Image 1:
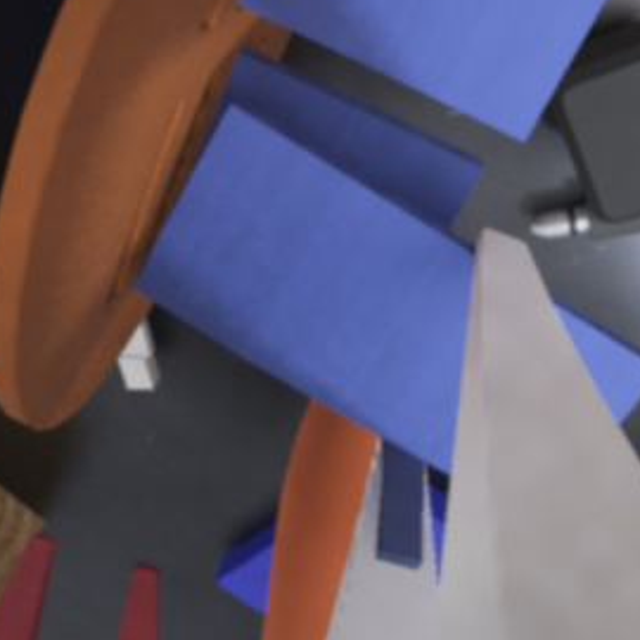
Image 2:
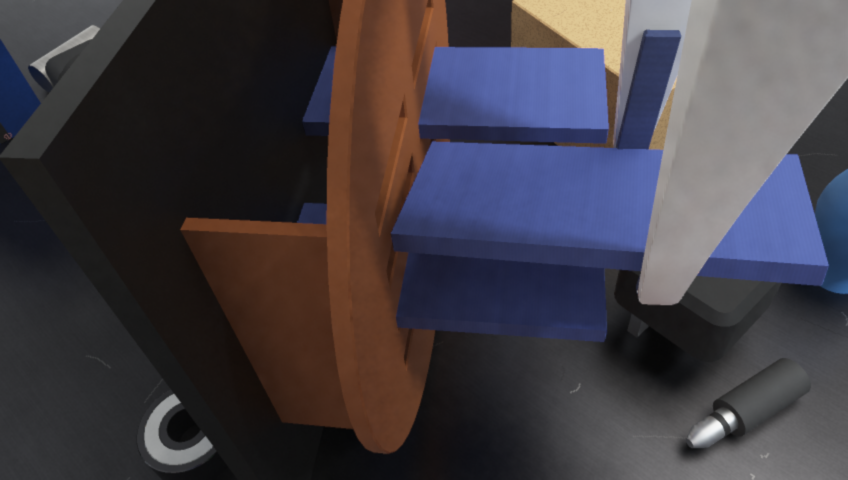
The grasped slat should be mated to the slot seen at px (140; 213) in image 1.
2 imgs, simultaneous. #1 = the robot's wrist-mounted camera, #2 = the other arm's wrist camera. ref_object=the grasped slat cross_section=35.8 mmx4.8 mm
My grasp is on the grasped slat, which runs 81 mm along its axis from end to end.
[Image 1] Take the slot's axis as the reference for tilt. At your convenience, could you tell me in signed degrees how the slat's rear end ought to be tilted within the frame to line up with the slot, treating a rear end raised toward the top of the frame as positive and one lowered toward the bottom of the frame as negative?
+6.8°
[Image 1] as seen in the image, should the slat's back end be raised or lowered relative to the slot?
it should be raised.
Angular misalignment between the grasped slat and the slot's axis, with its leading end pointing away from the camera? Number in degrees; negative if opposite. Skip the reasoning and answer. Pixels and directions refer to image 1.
0.8
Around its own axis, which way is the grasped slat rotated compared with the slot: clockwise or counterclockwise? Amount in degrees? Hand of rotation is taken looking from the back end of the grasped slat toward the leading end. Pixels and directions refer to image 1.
clockwise, 9.0°
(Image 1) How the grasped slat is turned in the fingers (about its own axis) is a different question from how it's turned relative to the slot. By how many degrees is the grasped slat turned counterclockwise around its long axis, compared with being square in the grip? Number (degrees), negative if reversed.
-9.5
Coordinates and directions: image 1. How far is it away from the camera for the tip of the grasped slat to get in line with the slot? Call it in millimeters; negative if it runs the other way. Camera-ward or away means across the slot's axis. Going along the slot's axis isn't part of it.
-8.3
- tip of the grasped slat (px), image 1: [182, 196]
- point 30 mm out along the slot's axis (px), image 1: [318, 296]
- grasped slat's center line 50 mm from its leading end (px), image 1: [444, 356]
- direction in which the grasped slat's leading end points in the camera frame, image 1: [-0.84, -0.52, -0.12]
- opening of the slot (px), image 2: [392, 160]
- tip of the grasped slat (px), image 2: [413, 192]
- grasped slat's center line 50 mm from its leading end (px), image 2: [642, 205]
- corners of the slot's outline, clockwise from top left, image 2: [404, 96], [407, 117], [379, 234], [375, 213]
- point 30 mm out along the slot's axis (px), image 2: [531, 165]
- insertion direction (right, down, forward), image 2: [-0.99, -0.05, 0.15]
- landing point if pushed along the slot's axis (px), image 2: [398, 191]
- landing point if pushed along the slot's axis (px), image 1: [162, 186]
